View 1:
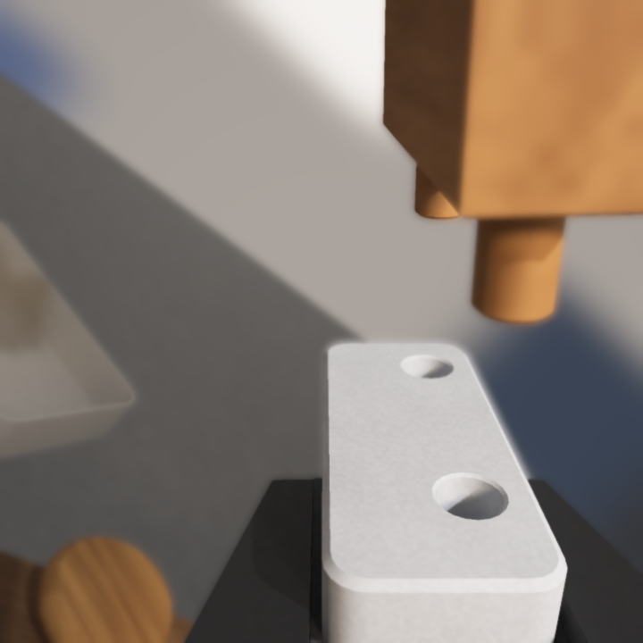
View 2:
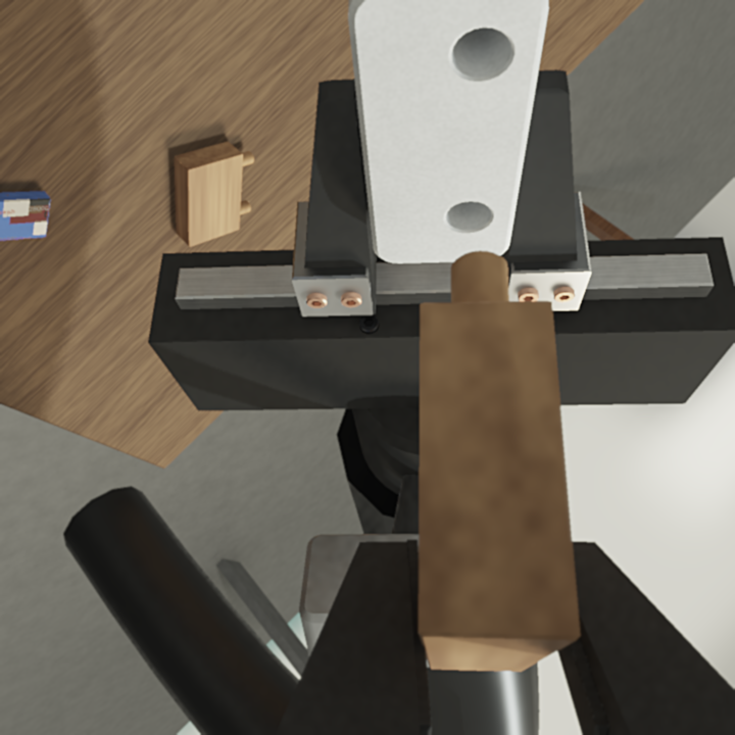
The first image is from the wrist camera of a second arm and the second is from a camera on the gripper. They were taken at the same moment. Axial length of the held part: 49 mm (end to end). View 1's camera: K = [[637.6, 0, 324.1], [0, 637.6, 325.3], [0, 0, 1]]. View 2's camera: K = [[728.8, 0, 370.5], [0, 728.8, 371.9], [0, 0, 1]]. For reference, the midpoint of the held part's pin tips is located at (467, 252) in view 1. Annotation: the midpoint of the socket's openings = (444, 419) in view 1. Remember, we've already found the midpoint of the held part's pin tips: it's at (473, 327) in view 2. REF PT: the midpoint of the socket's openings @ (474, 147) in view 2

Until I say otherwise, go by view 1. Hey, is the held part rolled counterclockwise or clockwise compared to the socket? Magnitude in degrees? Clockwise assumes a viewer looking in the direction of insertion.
counterclockwise, 1°
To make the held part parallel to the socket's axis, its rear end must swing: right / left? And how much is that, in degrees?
right, 1°
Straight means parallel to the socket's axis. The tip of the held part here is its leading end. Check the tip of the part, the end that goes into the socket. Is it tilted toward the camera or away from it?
Away from it
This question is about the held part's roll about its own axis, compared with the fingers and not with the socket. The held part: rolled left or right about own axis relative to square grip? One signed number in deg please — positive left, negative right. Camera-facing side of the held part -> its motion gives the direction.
-4
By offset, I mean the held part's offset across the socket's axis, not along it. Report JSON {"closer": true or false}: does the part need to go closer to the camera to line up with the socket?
{"closer": false}
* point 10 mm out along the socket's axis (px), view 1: (449, 359)
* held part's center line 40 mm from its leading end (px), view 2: (482, 589)
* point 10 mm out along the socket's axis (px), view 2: (477, 195)
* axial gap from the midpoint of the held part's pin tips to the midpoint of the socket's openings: 28.8 mm
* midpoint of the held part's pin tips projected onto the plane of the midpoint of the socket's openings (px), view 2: (465, 185)
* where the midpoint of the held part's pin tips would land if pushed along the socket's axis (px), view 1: (449, 454)
